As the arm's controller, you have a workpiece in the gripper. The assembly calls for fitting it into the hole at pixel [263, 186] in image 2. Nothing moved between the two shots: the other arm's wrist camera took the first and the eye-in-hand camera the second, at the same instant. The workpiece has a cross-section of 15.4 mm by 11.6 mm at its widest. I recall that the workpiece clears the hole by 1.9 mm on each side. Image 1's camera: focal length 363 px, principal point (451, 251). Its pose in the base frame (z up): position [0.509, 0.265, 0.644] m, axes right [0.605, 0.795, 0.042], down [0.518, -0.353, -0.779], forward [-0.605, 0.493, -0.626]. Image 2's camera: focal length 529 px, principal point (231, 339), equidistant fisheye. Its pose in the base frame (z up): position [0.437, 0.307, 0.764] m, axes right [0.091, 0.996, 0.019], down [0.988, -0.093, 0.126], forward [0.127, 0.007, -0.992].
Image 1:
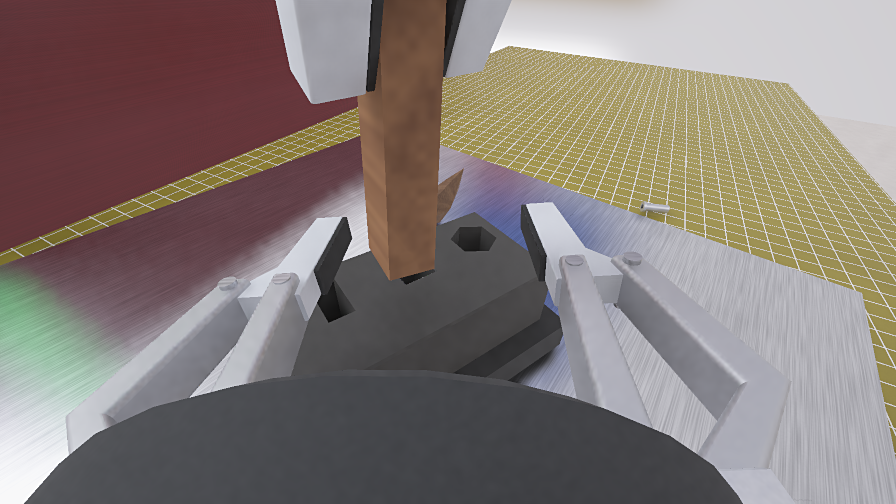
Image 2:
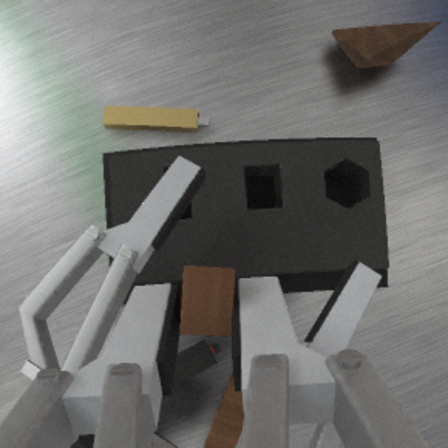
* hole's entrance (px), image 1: (409, 265)
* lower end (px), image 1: (400, 258)
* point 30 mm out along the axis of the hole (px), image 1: (407, 209)
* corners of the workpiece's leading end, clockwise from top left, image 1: (368, 247), (409, 238), (434, 269), (389, 281)
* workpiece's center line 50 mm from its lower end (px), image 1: (396, 29)
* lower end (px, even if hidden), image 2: (200, 303)
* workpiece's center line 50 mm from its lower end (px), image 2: (205, 301)
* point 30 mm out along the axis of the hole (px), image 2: (270, 174)
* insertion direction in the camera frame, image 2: [-0.02, -0.13, 0.99]
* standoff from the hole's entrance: 50 mm
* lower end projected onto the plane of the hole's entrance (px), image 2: (205, 296)
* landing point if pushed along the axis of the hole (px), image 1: (407, 369)
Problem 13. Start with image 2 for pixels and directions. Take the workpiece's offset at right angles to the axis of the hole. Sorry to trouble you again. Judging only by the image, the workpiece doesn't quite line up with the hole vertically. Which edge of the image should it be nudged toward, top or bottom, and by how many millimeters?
Top, 48 mm
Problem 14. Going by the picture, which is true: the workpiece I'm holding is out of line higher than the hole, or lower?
lower
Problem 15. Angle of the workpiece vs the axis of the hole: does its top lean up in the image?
yes
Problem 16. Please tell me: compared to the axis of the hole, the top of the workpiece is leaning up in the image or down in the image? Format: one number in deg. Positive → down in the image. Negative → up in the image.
-4
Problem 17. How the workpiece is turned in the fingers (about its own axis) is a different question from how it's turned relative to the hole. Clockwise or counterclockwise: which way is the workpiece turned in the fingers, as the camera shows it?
clockwise
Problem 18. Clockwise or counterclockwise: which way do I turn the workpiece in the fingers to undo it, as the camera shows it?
counterclockwise
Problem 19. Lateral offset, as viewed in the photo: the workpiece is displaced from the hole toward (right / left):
Left
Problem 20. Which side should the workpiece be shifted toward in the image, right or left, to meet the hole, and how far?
Right, 25 mm
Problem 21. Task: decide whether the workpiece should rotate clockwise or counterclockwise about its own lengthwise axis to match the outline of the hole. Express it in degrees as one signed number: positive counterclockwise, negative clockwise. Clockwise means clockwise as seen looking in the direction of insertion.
8
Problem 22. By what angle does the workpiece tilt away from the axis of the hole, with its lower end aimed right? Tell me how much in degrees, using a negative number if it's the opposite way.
-4
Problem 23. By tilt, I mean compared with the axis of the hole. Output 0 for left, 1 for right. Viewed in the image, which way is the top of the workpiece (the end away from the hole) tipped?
1
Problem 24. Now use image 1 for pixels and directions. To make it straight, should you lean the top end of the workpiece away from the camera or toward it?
toward
